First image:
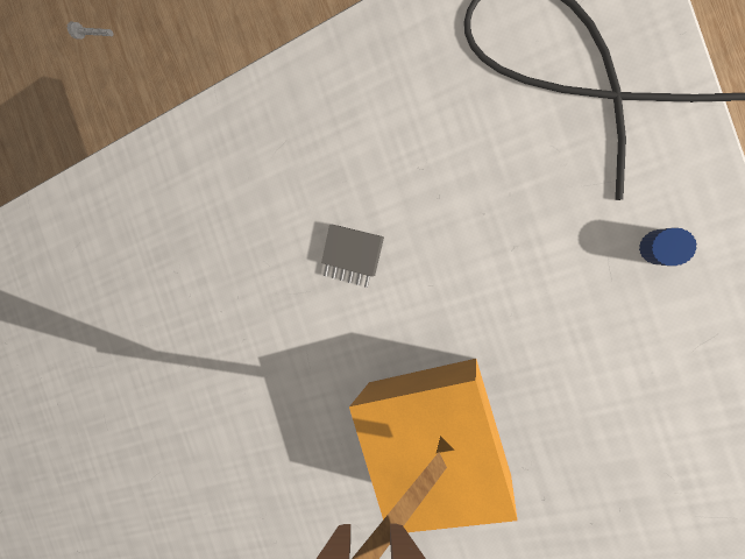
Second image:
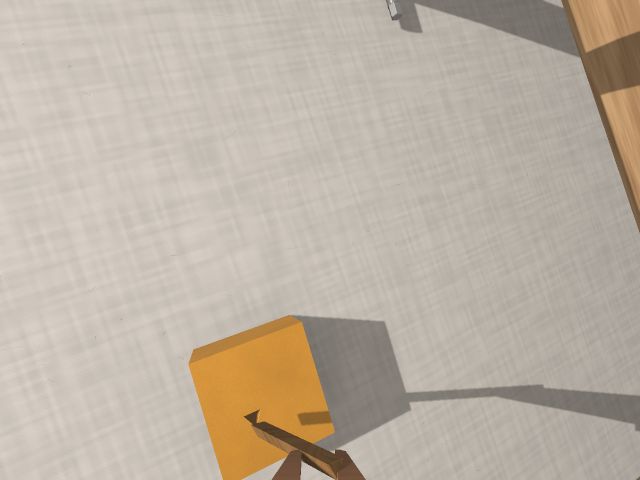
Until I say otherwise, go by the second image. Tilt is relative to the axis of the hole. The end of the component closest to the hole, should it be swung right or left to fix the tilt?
It should be swung right.

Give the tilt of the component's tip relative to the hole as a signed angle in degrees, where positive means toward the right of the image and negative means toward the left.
-21.3°

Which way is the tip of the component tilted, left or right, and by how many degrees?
Left, 21.3 degrees

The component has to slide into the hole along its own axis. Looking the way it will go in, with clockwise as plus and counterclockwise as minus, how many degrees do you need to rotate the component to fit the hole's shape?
-17.4°

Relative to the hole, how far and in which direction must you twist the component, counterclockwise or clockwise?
Twist it 17.4° counterclockwise.

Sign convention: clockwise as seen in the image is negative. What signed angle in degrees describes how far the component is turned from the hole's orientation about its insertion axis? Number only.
-17.4

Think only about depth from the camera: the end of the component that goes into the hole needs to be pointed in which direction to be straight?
Toward the camera

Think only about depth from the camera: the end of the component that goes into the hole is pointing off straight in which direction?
Away from the camera

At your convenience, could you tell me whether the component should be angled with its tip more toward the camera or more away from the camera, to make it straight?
Toward
